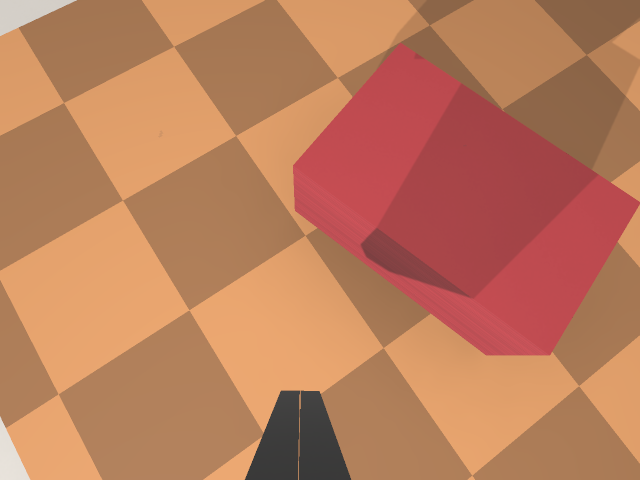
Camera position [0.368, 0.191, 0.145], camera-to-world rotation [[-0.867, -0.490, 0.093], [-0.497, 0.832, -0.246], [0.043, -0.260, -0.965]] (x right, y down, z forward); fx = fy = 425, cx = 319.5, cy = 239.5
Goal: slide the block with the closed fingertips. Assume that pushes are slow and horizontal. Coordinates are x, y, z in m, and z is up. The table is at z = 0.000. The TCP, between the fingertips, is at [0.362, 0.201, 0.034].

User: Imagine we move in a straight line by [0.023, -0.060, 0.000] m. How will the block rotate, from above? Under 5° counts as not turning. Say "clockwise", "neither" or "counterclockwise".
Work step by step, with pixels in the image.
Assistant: The push goes from [299, 403] to [338, 166].
In the image, it goes mostly up.
The center of mass is at [445, 207]. Projected to the push's height, it's at [462, 190].
The push's line passes left of the center of mass.
Pushing up, left of the center of mass, turns it clockwise.
Answer: clockwise

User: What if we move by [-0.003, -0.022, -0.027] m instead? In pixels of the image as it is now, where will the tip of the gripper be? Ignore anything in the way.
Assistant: [342, 334]
